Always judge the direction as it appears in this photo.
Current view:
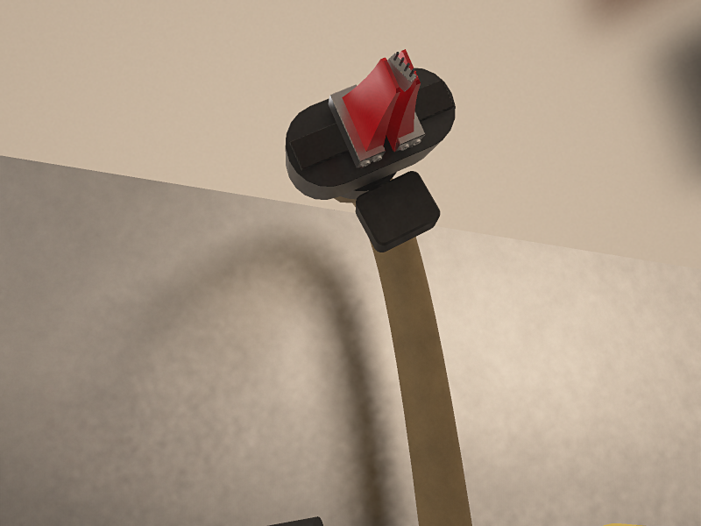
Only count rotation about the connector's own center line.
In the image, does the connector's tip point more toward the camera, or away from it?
toward

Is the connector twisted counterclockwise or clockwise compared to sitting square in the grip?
counterclockwise
